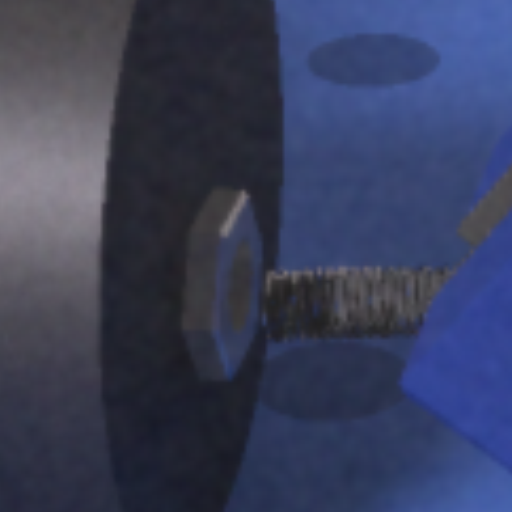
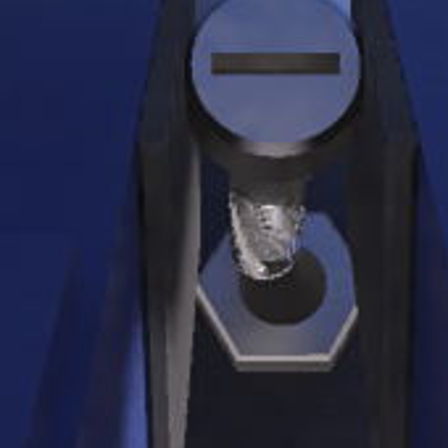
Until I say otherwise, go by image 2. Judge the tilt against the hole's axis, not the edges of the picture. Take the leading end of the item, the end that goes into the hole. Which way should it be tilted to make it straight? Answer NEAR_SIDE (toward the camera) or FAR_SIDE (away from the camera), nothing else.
NEAR_SIDE
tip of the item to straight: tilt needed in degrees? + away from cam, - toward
-7°
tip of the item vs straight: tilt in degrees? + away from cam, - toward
+7°
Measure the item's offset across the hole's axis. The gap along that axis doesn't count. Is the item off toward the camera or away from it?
away
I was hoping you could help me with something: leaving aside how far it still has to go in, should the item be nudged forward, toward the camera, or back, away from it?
forward
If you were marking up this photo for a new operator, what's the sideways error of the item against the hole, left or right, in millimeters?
Left, 2 mm
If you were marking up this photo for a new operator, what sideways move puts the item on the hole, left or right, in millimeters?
Right, 2 mm
